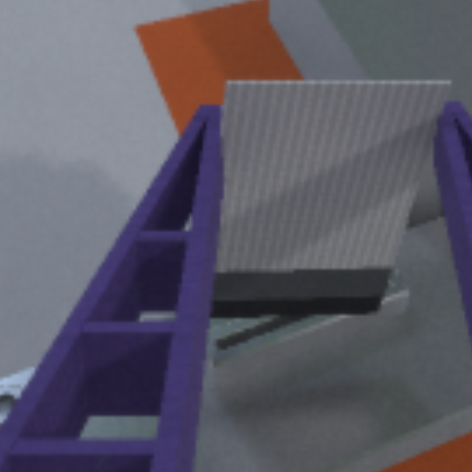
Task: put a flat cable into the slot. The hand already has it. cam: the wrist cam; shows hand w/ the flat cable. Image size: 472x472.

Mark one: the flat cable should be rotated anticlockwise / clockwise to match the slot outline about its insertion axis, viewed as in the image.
anticlockwise

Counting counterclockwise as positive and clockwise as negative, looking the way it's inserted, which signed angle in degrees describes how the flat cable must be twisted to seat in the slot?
18°

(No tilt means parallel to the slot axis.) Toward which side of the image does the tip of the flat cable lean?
Left

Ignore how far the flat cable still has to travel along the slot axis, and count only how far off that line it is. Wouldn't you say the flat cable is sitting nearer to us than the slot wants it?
Yes

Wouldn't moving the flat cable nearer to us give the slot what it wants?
No

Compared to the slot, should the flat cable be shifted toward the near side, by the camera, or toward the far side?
Toward the far side, 3.1 mm.

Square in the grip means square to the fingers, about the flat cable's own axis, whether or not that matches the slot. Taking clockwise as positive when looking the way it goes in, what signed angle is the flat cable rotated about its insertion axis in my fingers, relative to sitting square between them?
-8°

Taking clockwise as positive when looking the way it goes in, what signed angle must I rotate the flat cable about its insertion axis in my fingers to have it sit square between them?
8°

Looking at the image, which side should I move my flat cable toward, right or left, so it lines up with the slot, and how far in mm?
Right, 2.4 mm

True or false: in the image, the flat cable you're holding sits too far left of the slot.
True

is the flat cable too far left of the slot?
yes

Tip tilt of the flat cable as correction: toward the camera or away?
As correction, the tip should be tilted 2° away from the camera.
